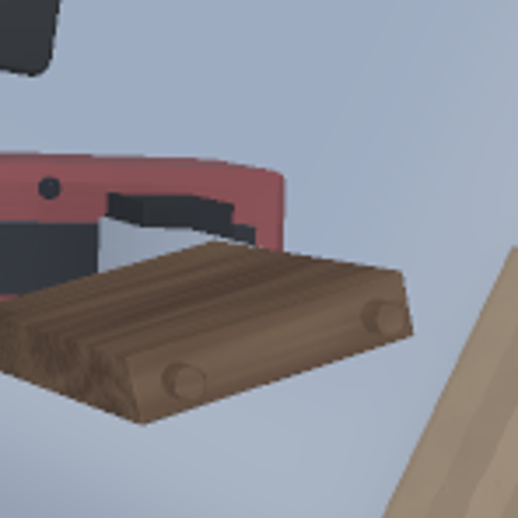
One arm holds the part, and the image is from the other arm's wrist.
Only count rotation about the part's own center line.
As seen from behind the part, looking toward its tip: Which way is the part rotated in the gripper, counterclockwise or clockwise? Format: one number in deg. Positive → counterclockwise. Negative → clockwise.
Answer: -15
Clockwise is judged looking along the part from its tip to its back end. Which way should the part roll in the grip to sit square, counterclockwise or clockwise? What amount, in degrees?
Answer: Clockwise, 15 degrees
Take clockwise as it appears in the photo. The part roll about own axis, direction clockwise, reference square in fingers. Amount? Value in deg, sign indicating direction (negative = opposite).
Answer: -15
